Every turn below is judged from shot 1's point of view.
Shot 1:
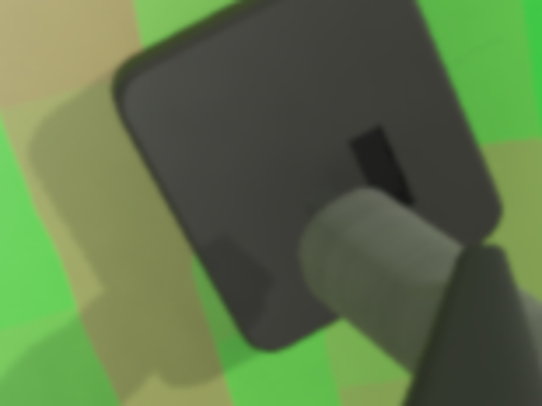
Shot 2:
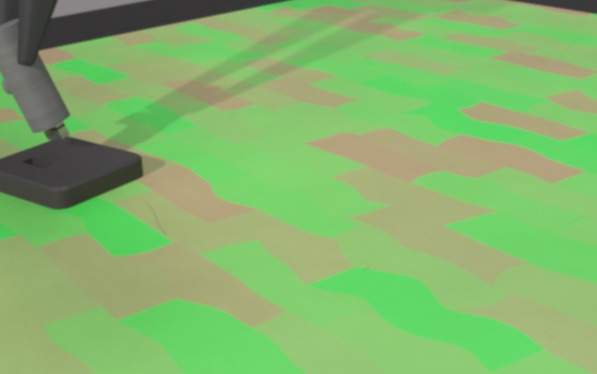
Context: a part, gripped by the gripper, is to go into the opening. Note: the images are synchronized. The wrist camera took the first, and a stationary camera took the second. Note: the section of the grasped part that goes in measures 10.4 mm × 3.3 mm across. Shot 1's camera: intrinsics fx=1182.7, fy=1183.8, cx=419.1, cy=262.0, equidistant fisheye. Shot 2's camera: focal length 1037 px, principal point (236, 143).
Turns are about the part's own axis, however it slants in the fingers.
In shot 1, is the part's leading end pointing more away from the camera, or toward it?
away
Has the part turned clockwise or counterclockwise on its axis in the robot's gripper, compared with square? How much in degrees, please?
counterclockwise, 4°
